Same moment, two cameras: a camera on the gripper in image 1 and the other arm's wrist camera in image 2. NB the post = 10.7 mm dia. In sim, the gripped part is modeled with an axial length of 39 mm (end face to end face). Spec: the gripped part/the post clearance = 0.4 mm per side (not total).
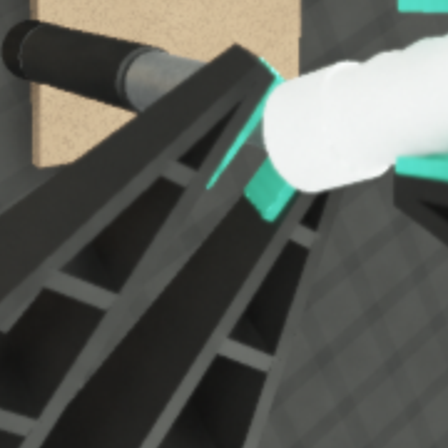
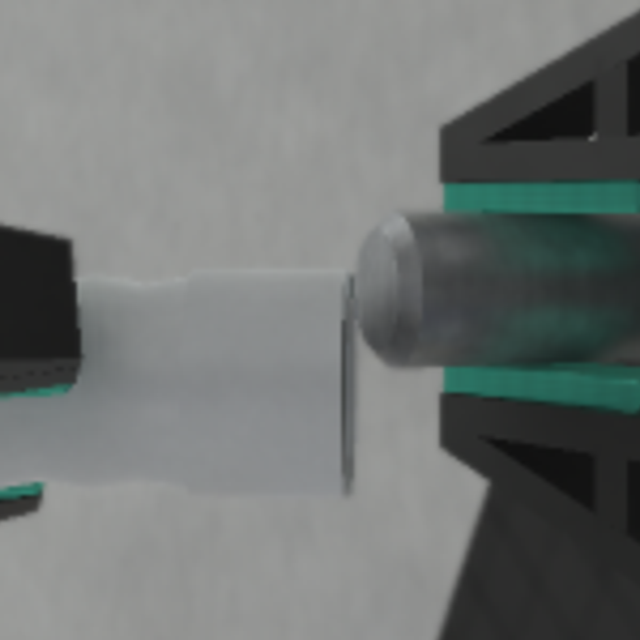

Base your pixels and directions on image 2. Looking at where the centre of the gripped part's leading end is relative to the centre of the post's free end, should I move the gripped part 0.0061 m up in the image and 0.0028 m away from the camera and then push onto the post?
No. Swing the gripped part's back end 23° towards the camera, pivoting on its leading end. Then make that move, and push it straight on.
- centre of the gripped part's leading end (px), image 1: (302, 135)
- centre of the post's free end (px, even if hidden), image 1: (329, 128)
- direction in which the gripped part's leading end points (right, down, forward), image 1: [-0.76, 0.28, 0.59]
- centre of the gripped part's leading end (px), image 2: (351, 383)
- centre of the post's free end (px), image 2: (376, 290)
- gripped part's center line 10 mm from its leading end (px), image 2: (199, 382)
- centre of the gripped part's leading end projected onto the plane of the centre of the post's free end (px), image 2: (393, 381)
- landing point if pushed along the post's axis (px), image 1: (289, 131)
